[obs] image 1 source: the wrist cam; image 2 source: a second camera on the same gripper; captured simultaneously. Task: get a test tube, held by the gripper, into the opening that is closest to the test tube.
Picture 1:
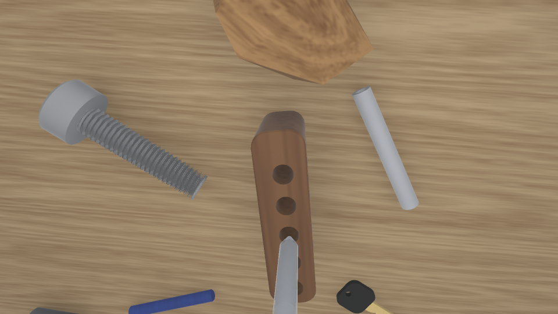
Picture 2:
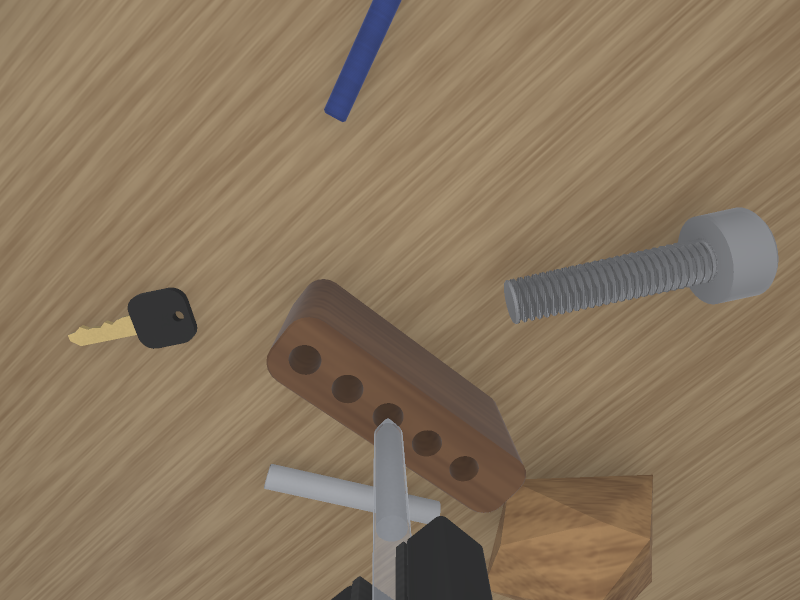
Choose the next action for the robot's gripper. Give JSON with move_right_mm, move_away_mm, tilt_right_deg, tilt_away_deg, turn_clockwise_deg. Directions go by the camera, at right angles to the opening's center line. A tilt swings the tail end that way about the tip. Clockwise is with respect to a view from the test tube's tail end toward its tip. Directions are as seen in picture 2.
{"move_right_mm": 0.2, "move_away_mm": -0.3, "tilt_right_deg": 0, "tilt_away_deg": 0, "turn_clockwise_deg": 0}
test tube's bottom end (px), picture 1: (289, 237)
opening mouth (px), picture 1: (288, 235)
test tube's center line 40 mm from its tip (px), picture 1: (285, 302)
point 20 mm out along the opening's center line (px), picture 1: (287, 262)
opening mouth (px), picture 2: (388, 416)
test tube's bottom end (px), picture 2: (387, 421)
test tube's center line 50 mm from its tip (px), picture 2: (392, 552)
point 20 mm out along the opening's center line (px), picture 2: (389, 456)
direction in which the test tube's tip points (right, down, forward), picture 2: [-0.04, -0.31, 0.95]
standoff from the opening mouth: 2.2 mm
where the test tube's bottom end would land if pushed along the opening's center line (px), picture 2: (387, 417)
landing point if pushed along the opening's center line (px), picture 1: (289, 235)

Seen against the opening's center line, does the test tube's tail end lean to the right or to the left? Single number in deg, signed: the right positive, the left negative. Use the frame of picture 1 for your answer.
0

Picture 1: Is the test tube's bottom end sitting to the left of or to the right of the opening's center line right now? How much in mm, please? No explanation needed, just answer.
right, 0.3 mm
